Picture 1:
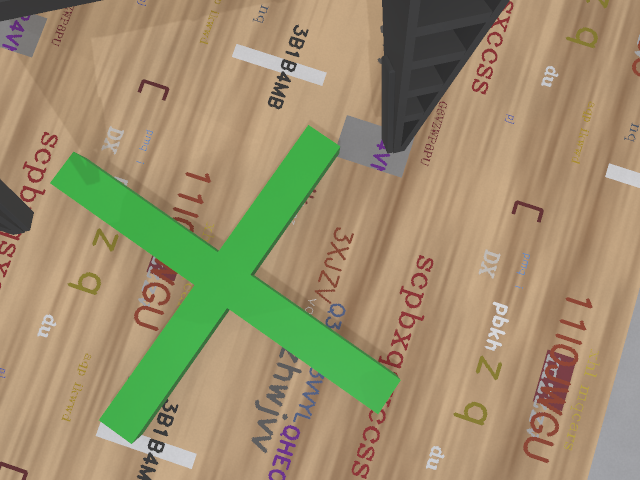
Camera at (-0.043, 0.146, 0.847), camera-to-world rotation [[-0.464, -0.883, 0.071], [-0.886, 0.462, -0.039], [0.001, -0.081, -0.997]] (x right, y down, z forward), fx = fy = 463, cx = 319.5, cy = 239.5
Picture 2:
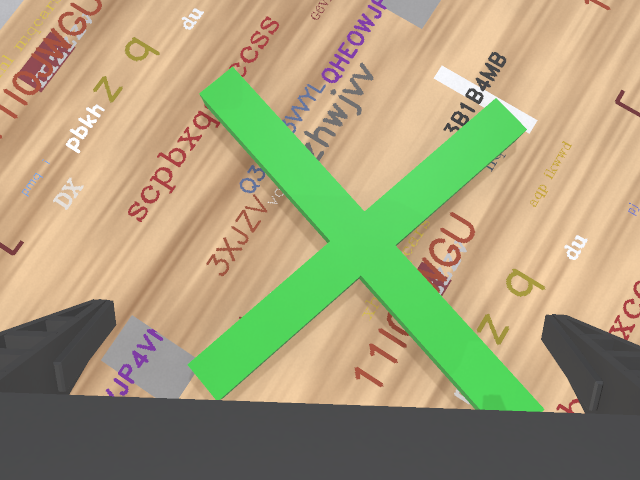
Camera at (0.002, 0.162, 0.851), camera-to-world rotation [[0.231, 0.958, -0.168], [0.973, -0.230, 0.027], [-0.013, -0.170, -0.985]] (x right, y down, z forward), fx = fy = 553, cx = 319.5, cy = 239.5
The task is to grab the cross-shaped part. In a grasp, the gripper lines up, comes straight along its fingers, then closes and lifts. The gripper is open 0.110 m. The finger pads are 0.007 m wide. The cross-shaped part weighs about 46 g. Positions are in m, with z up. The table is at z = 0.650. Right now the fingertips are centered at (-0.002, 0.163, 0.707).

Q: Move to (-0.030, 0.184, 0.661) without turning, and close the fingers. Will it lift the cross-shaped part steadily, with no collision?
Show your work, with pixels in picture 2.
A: Open fingertips: (211, 224) and (527, 234)
Their height above the table: 0.011 m
Way in: clear.
The fingers overlap it by 0.002 m from their tips.
They meet a corner or a slope.
That's too steep for friction to hold.
Answer: No.

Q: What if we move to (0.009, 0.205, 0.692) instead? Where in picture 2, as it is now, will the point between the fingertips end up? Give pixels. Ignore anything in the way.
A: (481, 324)

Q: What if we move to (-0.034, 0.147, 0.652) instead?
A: (264, 248)
